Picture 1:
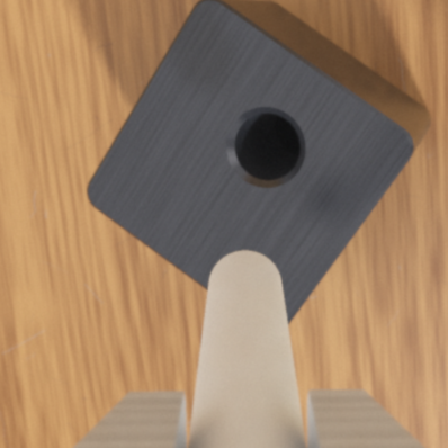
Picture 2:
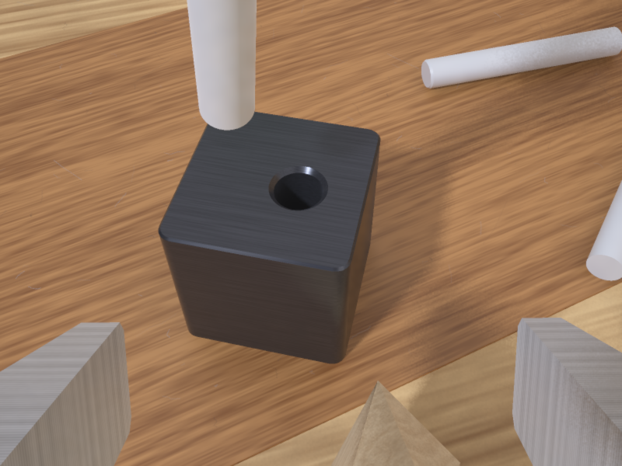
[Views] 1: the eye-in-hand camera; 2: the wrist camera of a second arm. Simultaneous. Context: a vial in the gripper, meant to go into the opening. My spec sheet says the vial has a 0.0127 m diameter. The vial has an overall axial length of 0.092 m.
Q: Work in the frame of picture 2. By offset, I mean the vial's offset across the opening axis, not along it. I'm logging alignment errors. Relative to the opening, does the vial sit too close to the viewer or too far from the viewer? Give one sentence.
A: It sits too close to the viewer.

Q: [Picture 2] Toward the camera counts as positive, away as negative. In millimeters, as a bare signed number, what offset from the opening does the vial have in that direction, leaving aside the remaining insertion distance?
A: 10.5

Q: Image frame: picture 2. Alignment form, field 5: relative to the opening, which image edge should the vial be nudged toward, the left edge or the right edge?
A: Right edge

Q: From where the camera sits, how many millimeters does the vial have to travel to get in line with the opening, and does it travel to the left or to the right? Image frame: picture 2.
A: 16.4 mm, to the right

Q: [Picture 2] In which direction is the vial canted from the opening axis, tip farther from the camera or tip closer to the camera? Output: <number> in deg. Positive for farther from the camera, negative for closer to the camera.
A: 14.0

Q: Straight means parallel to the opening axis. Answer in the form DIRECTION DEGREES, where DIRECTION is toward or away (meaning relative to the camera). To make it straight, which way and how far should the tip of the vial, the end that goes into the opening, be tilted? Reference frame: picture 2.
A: toward 14.0

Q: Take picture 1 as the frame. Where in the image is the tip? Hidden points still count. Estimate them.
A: (245, 284)

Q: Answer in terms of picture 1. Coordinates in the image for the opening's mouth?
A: (265, 147)

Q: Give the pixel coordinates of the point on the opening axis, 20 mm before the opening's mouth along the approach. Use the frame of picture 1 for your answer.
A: (242, 161)

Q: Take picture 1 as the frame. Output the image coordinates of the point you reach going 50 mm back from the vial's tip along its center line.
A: (246, 389)

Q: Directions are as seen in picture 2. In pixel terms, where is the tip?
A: (227, 109)

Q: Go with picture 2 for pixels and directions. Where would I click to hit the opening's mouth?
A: (298, 187)

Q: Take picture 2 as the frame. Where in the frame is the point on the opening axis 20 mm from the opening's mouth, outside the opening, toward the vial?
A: (296, 137)

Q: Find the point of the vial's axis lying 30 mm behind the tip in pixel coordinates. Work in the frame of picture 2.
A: (222, 18)

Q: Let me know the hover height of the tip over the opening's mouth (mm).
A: 41.1 mm

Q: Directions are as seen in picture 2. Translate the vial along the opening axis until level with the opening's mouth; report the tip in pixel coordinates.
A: (243, 220)

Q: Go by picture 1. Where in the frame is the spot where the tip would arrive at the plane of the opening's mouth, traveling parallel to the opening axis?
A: (292, 234)
